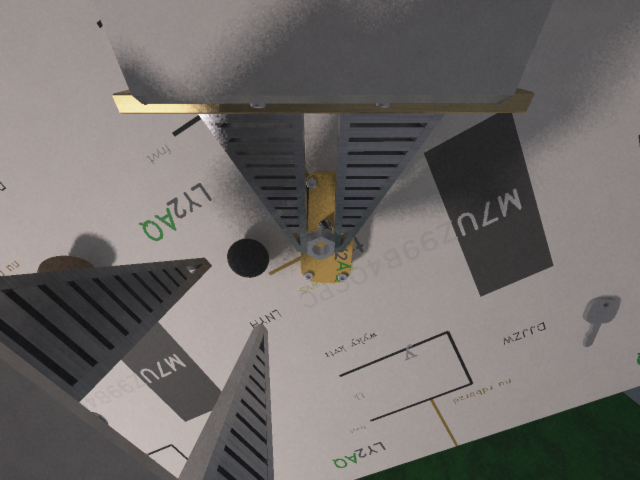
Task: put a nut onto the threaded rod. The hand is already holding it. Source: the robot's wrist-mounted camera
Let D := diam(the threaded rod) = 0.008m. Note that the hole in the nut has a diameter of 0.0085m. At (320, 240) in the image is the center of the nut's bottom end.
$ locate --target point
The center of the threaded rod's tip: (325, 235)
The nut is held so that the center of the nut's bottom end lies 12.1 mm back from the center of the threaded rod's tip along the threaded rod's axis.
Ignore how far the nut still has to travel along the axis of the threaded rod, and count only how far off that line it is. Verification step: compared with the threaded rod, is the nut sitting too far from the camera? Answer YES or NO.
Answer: NO

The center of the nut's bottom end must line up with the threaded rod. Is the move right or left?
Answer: right

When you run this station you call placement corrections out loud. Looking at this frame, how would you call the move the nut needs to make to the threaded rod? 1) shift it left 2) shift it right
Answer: 2

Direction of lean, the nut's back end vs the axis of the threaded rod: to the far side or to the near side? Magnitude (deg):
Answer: 18° to the far side

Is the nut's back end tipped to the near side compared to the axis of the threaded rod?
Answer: no
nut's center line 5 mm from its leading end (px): (320, 246)
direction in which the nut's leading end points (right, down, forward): [-0.02, -0.60, 0.80]
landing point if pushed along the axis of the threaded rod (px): (320, 232)
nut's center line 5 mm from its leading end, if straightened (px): (320, 243)
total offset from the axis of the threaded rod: 3.2 mm
